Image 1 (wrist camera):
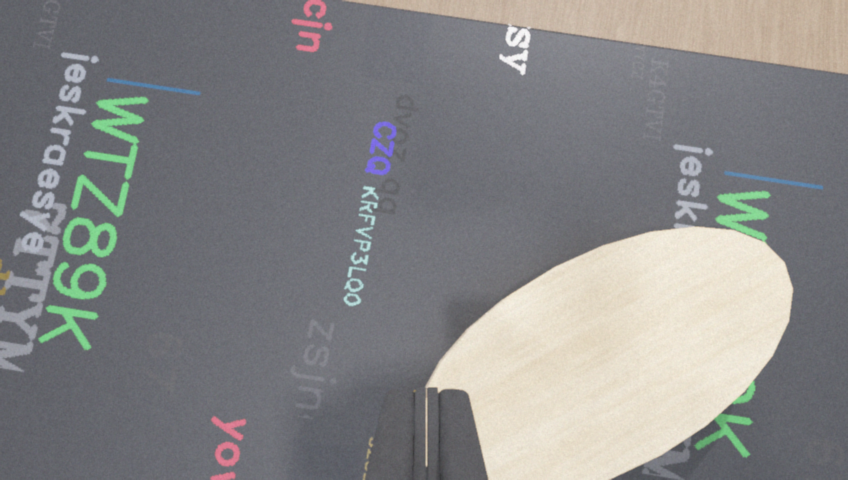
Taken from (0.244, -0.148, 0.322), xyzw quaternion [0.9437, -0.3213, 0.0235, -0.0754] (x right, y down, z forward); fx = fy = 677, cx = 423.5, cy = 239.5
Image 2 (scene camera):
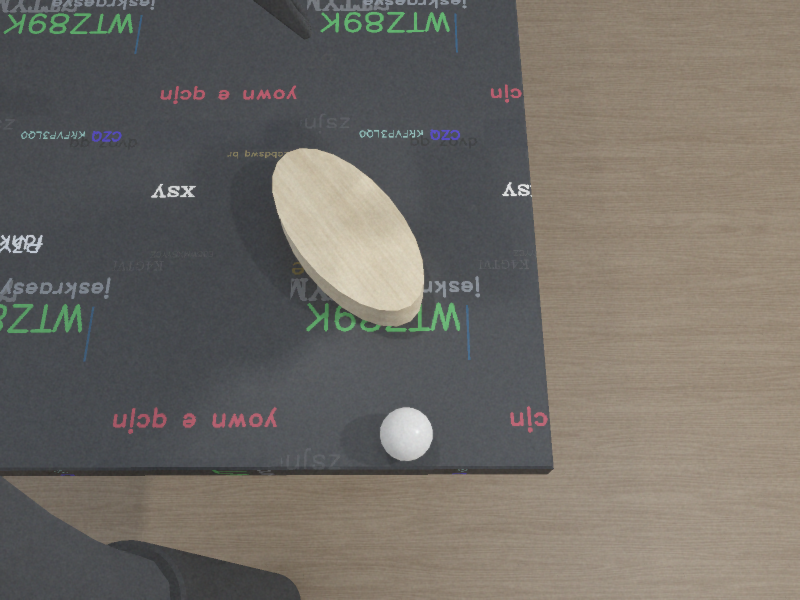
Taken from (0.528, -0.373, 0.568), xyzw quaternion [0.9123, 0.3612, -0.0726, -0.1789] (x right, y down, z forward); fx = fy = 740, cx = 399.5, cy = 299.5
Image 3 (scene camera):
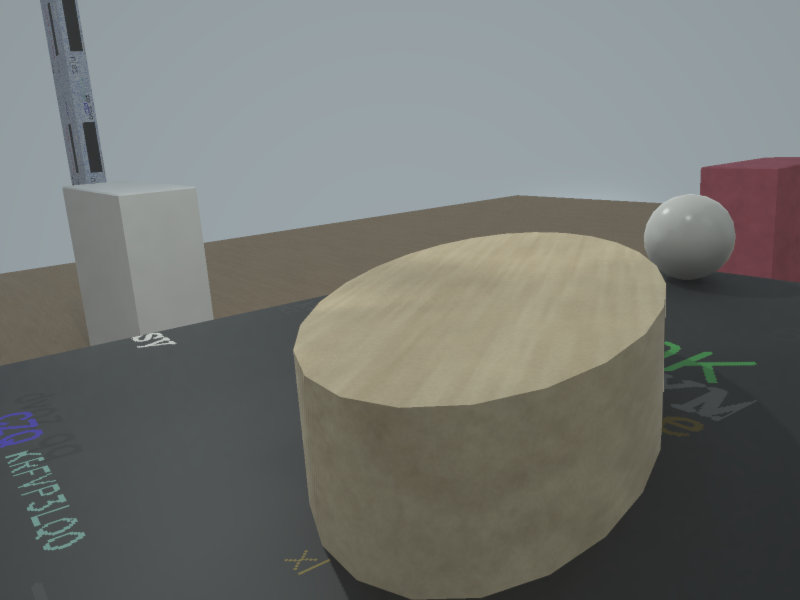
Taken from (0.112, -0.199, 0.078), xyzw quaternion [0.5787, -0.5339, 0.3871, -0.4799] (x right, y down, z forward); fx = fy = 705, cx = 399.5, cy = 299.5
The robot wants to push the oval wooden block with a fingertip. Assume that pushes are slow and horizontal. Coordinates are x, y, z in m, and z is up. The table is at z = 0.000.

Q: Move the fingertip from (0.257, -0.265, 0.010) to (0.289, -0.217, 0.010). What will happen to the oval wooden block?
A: It slides along with almost no turn.
